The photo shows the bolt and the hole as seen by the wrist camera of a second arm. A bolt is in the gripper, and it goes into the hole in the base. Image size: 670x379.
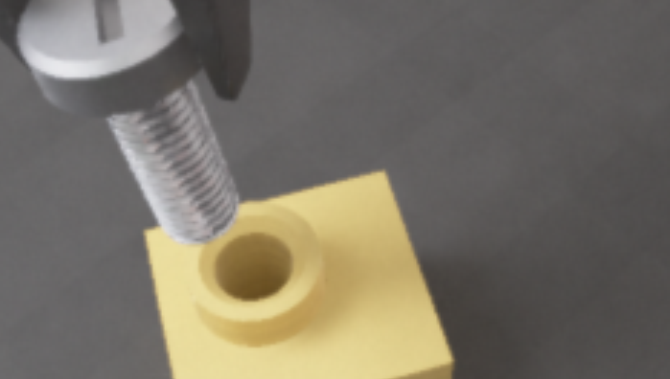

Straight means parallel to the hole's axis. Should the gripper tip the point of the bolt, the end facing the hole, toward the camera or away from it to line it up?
Away from it

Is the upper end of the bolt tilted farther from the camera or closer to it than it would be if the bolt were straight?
farther

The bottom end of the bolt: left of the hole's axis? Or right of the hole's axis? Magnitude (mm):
Left, 5.3 mm

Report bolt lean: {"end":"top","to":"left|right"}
{"end":"top","to":"left"}

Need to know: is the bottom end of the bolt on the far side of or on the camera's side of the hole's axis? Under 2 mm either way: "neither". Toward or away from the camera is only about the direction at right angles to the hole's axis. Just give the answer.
Far side

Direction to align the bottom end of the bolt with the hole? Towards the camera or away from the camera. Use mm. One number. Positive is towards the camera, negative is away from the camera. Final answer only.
3.3

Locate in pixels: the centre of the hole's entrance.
(251, 259)

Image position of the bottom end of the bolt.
(201, 213)

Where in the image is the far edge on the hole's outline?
(242, 227)

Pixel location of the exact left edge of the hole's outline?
(212, 270)

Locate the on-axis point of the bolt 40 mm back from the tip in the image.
(111, 11)

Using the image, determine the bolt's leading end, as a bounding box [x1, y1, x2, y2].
[163, 182, 239, 246]

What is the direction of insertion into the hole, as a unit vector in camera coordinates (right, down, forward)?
[0.04, 0.55, 0.83]

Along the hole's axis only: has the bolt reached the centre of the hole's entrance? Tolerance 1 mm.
No

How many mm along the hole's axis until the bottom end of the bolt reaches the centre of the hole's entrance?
10.1 mm

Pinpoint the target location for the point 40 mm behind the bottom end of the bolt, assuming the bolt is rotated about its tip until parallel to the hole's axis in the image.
(143, 15)

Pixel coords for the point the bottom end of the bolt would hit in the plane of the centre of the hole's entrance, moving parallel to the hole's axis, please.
(212, 251)

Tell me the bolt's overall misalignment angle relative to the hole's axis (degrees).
6.1 degrees
